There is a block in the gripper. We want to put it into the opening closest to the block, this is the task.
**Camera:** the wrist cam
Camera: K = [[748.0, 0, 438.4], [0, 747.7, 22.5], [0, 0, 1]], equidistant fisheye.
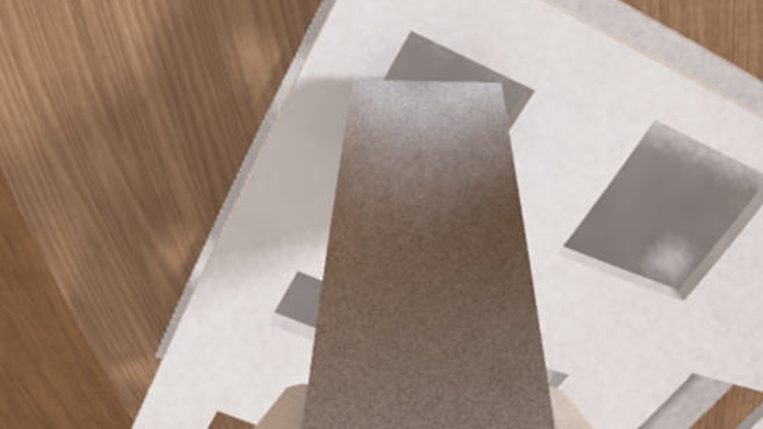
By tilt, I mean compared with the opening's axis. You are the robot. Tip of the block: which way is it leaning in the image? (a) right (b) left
a

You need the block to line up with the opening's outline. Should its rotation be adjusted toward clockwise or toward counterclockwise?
It should be adjusted toward clockwise.

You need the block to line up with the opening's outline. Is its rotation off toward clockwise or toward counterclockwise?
It's off toward counterclockwise.

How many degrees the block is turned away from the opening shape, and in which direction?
27° counterclockwise

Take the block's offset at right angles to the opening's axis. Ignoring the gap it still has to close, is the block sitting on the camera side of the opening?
No

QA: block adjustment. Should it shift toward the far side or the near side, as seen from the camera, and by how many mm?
Near side, 1.4 mm

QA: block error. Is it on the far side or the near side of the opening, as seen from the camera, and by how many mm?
Far side, 1.4 mm

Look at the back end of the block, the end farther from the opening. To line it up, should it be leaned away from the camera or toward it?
Toward it

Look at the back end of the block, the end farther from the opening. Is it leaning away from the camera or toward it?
Away

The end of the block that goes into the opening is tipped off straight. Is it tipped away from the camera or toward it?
toward

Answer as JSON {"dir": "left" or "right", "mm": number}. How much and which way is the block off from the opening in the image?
{"dir": "left", "mm": 3.5}

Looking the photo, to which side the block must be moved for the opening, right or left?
Right

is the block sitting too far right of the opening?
no
